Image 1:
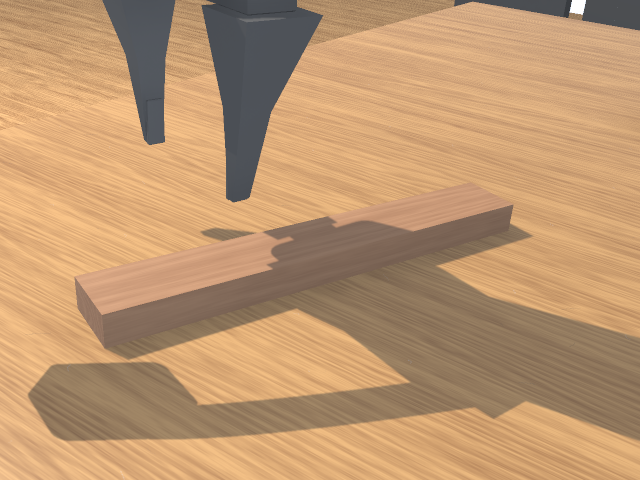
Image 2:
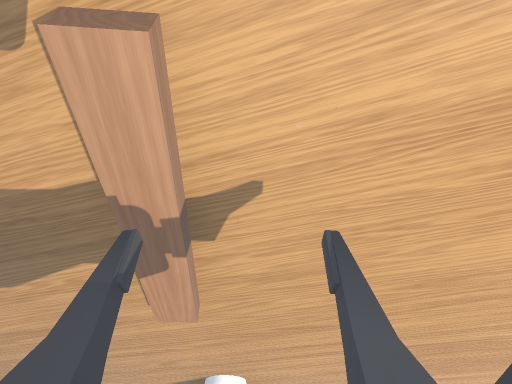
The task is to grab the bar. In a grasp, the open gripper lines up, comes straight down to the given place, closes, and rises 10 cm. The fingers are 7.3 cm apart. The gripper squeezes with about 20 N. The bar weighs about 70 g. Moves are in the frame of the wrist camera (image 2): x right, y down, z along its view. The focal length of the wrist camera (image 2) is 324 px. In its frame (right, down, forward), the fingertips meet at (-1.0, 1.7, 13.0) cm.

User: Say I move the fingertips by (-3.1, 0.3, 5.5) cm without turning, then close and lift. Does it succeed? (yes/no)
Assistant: yes

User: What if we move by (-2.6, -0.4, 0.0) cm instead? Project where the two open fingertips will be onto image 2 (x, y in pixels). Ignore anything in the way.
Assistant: (75, 226) and (257, 226)

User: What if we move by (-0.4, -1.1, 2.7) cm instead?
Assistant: (151, 204) and (302, 204)

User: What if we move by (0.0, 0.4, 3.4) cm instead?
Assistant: (164, 234) and (308, 234)
